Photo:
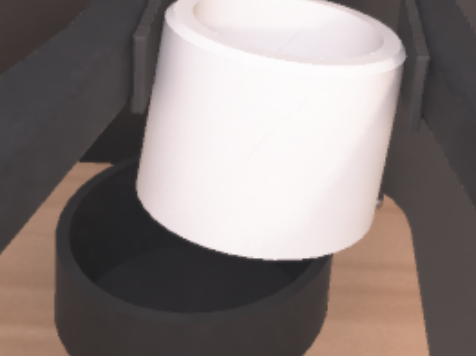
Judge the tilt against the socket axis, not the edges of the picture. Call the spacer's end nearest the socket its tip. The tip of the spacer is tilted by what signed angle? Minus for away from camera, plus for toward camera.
+8°
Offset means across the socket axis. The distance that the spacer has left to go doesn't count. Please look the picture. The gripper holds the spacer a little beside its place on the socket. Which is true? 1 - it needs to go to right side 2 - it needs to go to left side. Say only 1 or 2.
2
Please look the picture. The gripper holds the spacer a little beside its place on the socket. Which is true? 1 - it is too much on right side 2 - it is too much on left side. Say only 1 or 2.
1
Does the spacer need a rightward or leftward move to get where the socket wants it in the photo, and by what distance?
Leftward, 6.5 mm
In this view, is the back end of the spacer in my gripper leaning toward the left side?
No
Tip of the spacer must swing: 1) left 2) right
2
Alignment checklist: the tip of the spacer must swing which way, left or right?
right
